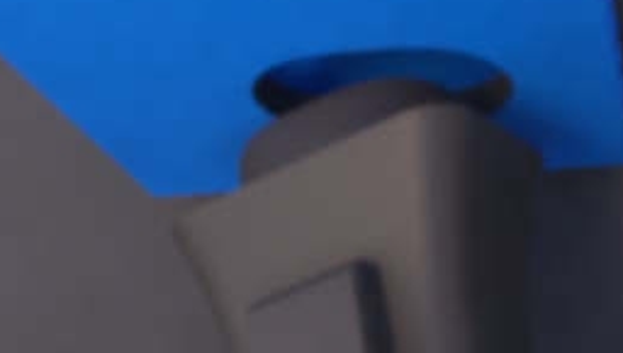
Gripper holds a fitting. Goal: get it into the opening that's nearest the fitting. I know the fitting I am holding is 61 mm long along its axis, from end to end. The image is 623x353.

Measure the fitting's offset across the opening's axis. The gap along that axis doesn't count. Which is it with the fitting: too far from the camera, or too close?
Too far from the camera, 4.0 mm.

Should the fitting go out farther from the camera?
No

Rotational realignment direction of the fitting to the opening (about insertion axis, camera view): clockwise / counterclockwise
clockwise

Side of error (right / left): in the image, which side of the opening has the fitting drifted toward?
Left

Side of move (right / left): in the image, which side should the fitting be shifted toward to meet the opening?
Right

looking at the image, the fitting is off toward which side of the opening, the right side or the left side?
the left side

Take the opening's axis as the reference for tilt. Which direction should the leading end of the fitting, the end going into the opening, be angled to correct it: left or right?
right

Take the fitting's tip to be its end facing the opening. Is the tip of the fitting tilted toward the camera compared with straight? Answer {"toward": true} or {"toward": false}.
{"toward": false}

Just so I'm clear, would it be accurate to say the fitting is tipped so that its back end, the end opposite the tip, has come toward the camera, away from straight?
Yes
